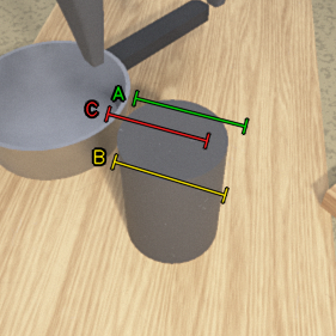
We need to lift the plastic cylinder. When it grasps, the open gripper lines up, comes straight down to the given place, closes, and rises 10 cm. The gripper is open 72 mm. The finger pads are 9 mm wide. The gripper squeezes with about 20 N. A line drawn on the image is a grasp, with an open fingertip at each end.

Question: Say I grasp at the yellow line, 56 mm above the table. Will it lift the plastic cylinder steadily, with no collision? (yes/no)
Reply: yes
